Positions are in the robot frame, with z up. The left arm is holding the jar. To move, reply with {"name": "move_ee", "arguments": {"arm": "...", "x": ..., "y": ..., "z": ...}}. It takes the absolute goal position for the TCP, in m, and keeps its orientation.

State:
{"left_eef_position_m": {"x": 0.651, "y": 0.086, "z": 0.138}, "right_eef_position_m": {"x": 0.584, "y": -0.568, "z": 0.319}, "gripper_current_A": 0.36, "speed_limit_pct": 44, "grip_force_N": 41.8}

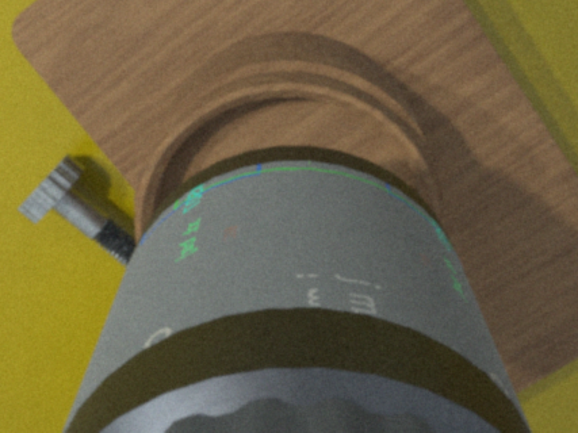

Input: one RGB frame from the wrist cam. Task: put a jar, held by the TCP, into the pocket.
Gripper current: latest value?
0.36 A

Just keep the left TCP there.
{"name": "move_ee", "arguments": {"arm": "left", "x": 0.651, "y": 0.086, "z": 0.138}}
